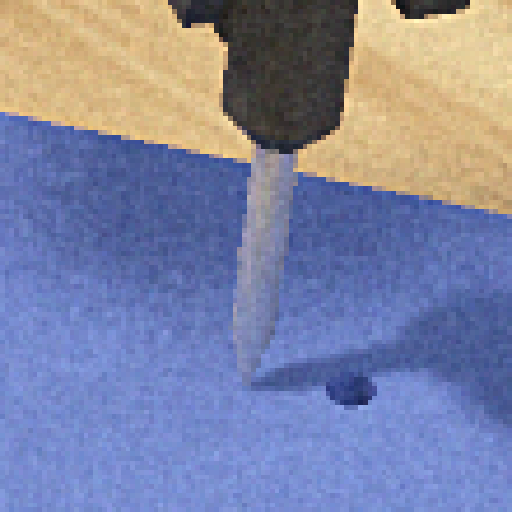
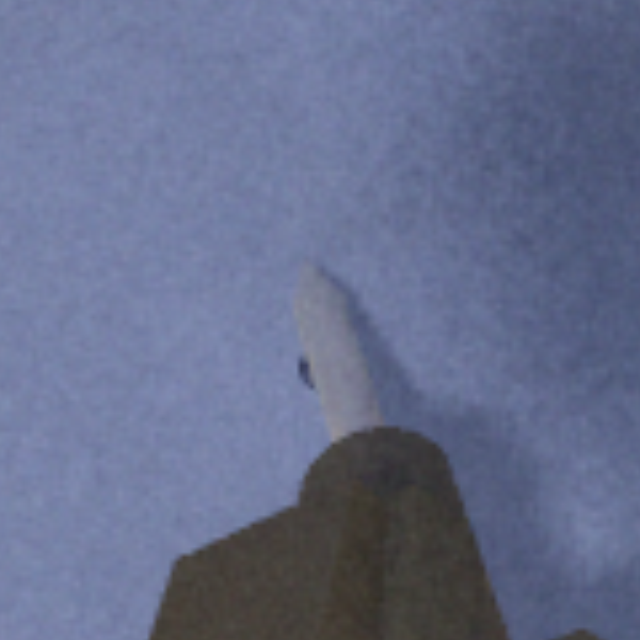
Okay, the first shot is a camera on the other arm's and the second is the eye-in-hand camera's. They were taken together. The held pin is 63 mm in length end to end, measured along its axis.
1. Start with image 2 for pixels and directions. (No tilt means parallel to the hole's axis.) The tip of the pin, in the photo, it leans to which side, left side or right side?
left
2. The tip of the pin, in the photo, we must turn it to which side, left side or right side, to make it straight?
right
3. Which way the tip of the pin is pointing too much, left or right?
It points too much to the left.
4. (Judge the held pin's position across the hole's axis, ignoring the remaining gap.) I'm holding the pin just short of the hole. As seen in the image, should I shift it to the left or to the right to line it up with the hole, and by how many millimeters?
To the right, 1 mm
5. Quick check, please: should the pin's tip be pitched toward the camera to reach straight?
No
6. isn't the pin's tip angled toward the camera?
yes
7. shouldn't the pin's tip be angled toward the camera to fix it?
no
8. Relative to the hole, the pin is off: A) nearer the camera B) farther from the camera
A
